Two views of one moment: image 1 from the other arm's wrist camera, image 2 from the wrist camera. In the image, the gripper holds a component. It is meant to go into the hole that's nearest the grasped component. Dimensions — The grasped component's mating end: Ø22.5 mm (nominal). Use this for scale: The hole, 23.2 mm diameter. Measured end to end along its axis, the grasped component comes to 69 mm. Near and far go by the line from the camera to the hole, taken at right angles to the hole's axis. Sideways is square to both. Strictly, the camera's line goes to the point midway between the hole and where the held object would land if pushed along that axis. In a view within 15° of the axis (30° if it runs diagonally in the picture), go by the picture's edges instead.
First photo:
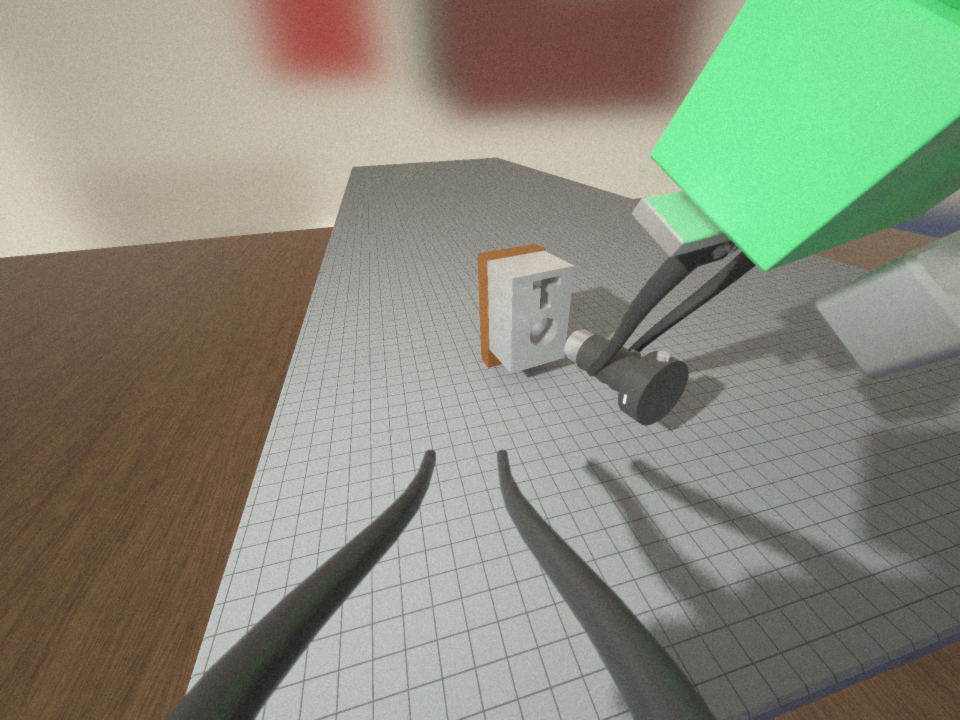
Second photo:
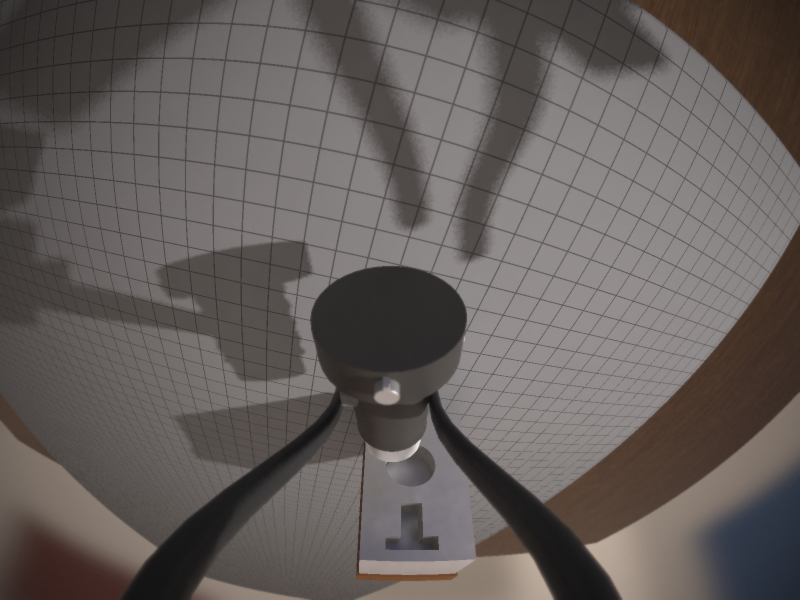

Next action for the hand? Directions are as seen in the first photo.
Swing the component's back end 6° toward the bottom of the picture and 3° toward the viewer, pivoting on its tip. Move the component 8.1 mm toward the bottom of the picture and 6.8 mm toward the viewer. Then push it straight in.
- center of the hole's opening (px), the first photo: (543, 332)
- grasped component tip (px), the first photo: (576, 343)
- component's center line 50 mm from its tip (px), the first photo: (635, 378)
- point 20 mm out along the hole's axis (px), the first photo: (559, 345)
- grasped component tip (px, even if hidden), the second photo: (392, 438)
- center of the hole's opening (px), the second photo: (410, 464)
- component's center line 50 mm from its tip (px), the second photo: (389, 358)
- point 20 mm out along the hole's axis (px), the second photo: (416, 443)
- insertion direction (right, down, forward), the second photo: [-0.10, 0.79, 0.61]
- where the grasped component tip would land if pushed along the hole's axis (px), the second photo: (387, 465)
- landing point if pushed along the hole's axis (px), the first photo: (555, 328)
